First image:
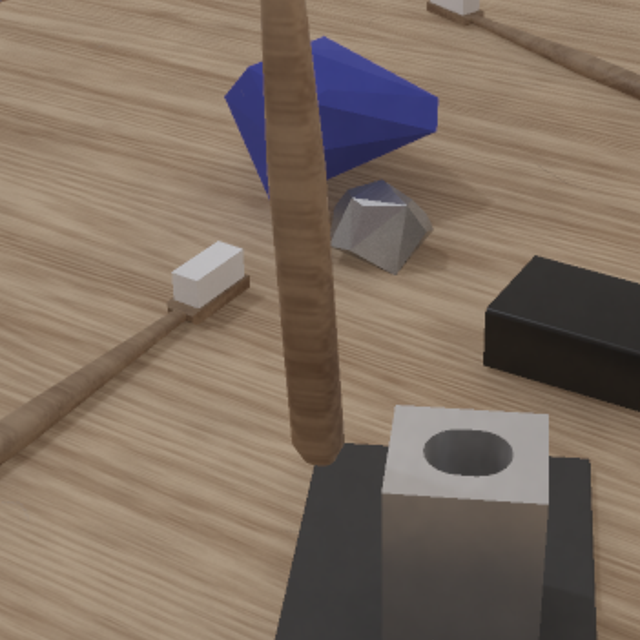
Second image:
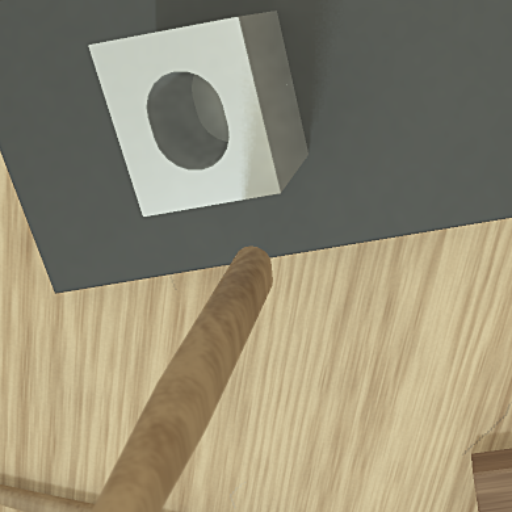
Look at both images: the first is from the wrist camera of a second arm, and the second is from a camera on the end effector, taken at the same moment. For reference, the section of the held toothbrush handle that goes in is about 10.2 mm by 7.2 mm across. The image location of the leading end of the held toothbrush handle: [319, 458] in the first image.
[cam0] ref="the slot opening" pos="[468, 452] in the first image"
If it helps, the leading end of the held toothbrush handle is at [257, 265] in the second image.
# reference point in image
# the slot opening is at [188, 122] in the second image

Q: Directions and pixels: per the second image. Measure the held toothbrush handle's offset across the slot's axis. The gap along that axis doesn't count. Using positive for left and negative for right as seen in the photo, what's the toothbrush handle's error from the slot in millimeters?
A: -10.5 mm
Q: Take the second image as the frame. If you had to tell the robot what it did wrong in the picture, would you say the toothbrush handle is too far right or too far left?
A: I'd say it's too far right.
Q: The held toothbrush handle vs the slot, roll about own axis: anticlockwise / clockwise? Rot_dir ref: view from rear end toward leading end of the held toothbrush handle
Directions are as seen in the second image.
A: clockwise
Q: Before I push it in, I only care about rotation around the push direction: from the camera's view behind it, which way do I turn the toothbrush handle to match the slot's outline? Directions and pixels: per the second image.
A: Counterclockwise
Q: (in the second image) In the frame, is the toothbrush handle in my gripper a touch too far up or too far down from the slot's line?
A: down
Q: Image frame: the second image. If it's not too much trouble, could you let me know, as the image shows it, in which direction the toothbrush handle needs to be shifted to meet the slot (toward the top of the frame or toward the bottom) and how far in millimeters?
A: Toward the top of the frame, 26.7 mm
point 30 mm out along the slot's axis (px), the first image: [472, 320]
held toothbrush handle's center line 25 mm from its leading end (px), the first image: [310, 347]
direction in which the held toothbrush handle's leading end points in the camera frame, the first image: [0.05, 0.88, 0.47]
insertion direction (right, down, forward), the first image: [0.01, 0.87, 0.49]
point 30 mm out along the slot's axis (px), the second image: [141, 148]
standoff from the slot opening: 0.9 mm
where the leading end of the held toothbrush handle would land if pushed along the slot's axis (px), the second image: [258, 263]
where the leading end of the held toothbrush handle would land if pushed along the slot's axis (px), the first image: [319, 462]
